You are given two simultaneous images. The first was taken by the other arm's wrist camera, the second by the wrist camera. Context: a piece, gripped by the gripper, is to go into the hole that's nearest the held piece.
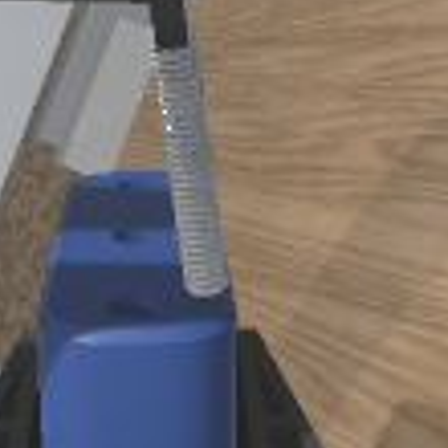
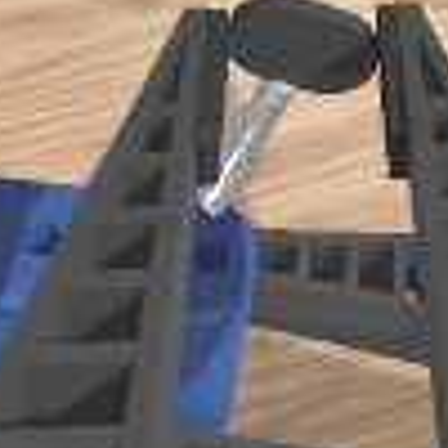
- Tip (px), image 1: [207, 284]
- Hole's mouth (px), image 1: [132, 307]
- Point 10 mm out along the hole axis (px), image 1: [130, 223]
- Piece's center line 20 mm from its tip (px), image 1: [185, 128]
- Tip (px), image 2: [212, 199]
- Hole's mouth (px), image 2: [209, 256]
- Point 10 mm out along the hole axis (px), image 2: [215, 209]
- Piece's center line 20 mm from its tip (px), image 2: [256, 123]
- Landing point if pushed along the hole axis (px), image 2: [210, 211]
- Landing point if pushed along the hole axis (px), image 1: [206, 304]

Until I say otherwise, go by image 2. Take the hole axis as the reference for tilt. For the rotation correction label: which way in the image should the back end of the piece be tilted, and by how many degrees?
Left, 14°

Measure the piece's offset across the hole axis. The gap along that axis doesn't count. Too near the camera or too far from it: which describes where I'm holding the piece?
Too far from it.

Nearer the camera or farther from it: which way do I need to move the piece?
Nearer the camera.

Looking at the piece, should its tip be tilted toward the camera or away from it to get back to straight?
toward

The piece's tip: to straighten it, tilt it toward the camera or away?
Toward, by 8°.

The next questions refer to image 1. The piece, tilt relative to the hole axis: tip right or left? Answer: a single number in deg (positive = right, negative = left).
7

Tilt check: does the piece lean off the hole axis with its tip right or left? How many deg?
7° right

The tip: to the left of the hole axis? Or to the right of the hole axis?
Right

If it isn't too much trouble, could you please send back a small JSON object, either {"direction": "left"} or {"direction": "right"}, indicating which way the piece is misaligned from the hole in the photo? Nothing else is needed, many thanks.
{"direction": "right"}
